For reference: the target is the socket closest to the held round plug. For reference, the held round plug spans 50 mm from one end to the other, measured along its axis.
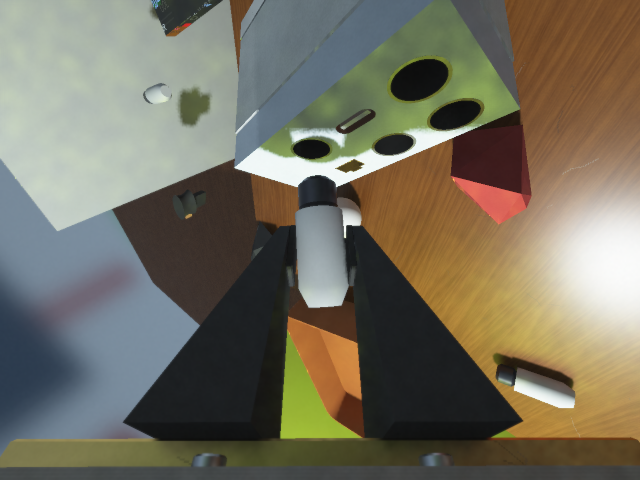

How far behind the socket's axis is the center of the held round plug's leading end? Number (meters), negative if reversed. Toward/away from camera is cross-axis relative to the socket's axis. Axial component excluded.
-0.0045

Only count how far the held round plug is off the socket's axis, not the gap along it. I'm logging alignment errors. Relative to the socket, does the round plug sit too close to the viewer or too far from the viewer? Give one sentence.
It sits too close to the viewer.

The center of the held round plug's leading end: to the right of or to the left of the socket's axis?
right

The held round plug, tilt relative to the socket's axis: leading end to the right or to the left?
left
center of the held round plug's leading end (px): (316, 180)
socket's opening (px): (311, 149)
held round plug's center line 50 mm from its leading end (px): (325, 304)
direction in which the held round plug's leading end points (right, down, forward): [-0.07, -0.98, 0.20]
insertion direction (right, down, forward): [-0.01, -0.98, 0.19]
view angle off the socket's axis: 60°
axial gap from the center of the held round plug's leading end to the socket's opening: 0.0166 m
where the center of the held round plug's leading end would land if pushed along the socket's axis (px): (316, 144)
